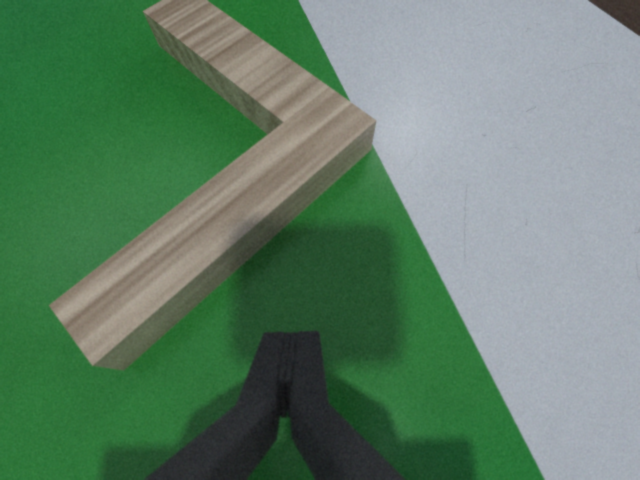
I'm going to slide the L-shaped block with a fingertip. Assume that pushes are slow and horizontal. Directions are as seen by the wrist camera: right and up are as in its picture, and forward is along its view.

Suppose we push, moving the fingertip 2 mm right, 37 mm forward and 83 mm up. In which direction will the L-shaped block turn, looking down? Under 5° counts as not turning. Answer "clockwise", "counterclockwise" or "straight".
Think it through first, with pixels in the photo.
The push goes from (292, 347) to (304, 119).
In the photo, it goes mostly up.
The center of mass is at (235, 141). Projected to the push's height, it's at (233, 136).
The push's line passes right of the center of mass.
Pushing up, right of the center of mass, turns it counterclockwise.
Answer: counterclockwise
